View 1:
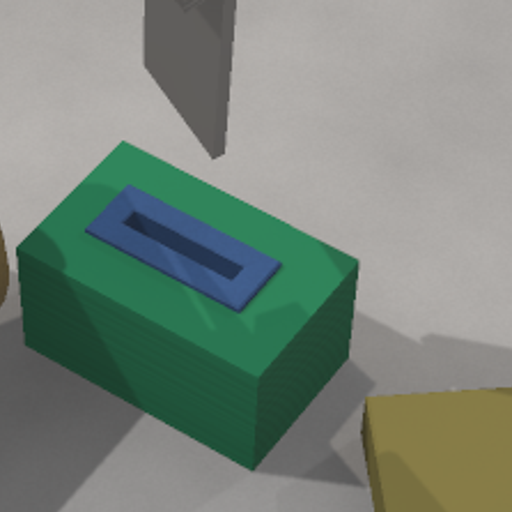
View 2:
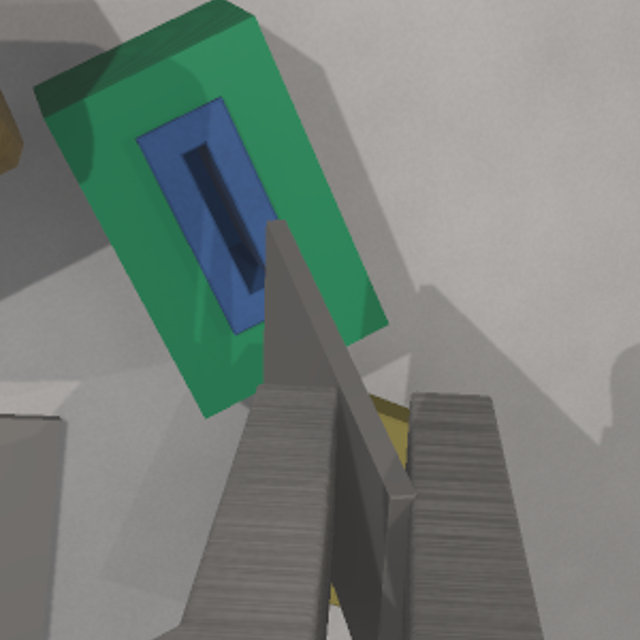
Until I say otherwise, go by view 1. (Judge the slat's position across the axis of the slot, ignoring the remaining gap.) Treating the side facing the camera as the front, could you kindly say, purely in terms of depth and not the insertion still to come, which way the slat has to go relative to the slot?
Toward the back
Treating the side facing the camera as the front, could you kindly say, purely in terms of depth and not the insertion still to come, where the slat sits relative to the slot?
In front of it
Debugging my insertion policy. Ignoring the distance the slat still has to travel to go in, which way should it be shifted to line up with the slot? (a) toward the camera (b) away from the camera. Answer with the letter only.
b
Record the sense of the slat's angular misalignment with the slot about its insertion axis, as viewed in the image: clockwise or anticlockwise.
clockwise
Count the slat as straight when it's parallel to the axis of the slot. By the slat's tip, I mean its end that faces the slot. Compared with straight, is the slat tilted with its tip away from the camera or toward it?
It's tilted with its tip away from the camera.
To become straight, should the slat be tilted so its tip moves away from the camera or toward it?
It should be tilted so its tip moves toward the camera.
